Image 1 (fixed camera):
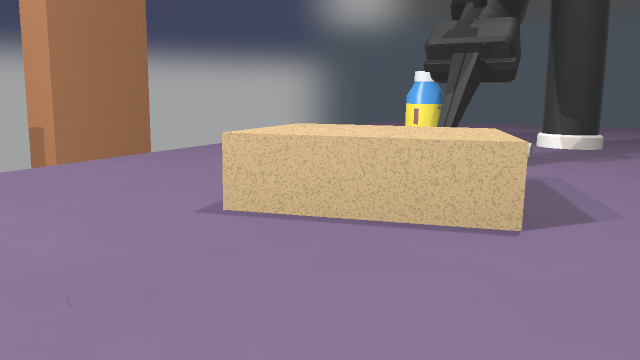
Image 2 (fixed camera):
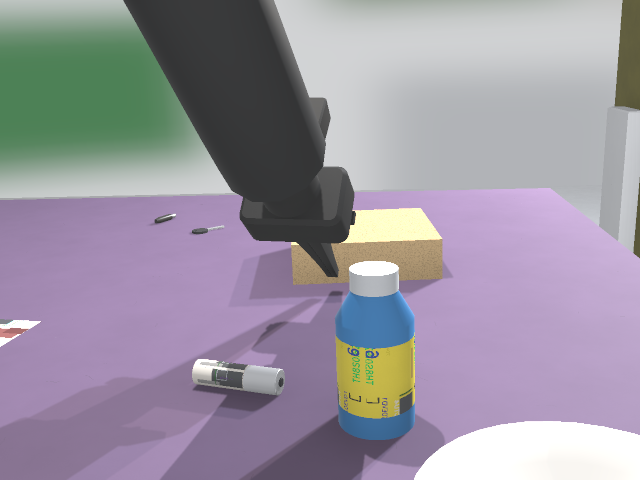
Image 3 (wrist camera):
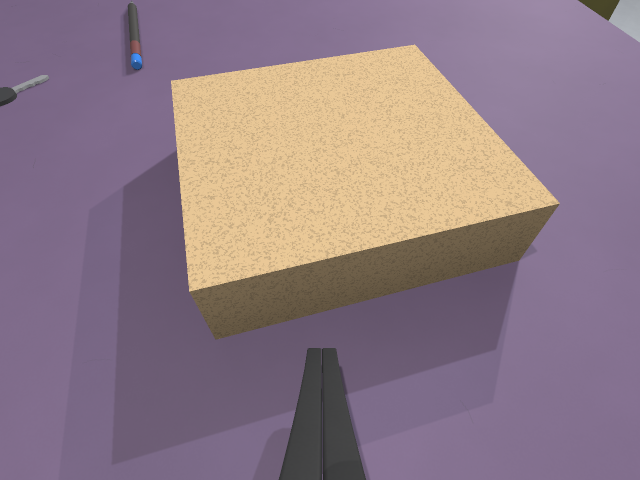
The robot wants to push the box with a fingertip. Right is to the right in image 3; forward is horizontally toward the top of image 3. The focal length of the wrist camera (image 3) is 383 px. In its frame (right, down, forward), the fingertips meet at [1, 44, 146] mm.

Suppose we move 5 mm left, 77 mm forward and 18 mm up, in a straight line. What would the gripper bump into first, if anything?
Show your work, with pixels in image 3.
Path of the gripper's tip: [321, 356] to [311, 180]
Height above the table: 19 mm to 37 mm
After 25 mm, a finger hits the box at [308, 284].
Answer: The box

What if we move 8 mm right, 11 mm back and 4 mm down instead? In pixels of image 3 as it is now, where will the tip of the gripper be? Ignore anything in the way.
[343, 388]
